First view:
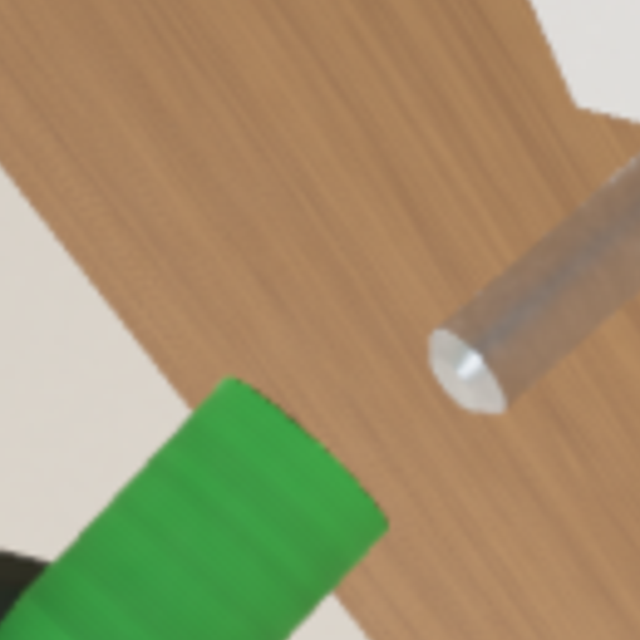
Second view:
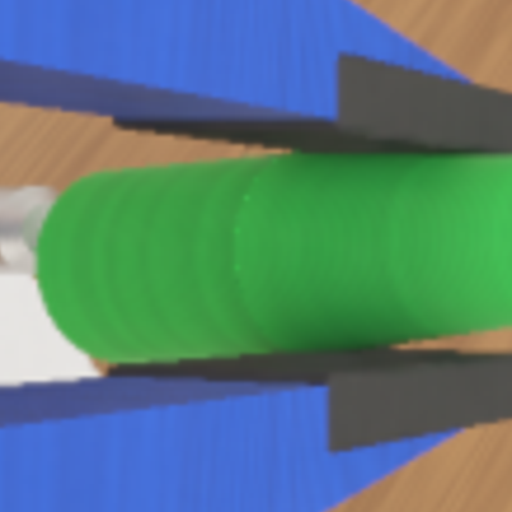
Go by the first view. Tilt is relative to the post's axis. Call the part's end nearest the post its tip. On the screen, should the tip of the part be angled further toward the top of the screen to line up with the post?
No

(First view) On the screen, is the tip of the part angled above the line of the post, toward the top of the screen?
Yes

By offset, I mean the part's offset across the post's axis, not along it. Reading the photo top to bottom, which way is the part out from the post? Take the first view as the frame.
Toward the top

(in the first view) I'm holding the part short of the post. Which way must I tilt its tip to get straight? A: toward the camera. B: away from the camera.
B

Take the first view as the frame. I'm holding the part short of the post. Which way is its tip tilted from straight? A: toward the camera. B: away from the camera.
A
